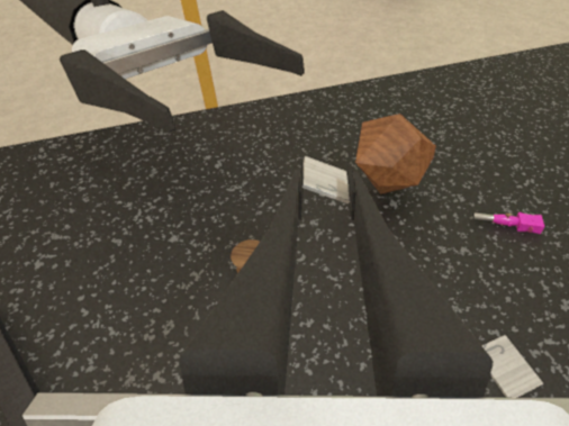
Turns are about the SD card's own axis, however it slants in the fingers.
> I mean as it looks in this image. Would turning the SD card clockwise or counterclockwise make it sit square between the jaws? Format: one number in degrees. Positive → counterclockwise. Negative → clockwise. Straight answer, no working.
+21.1
